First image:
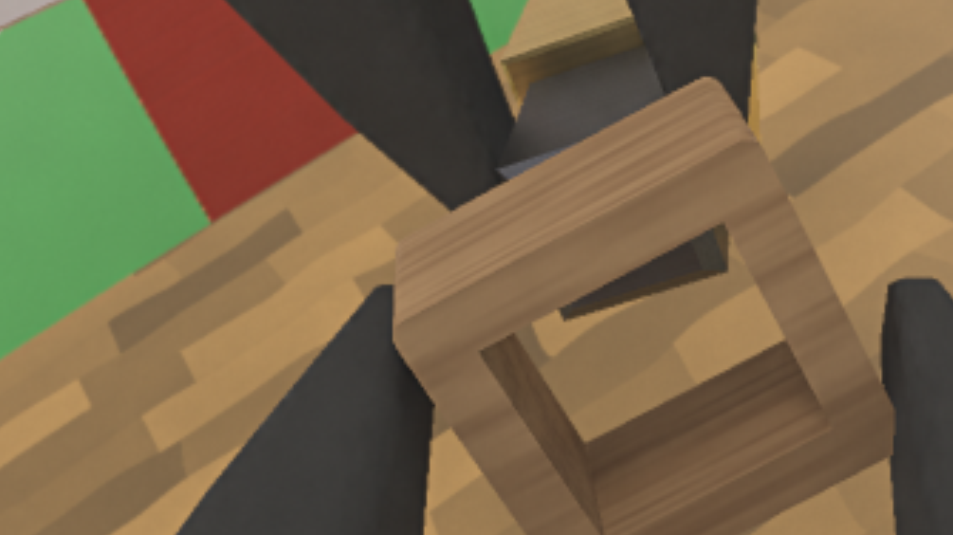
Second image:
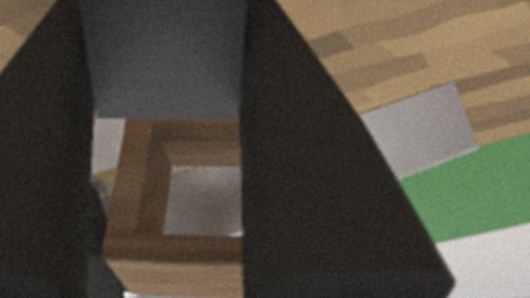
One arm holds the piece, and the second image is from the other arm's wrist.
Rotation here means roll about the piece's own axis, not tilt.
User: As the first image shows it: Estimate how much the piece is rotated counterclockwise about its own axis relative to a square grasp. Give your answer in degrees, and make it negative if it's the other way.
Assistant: 26
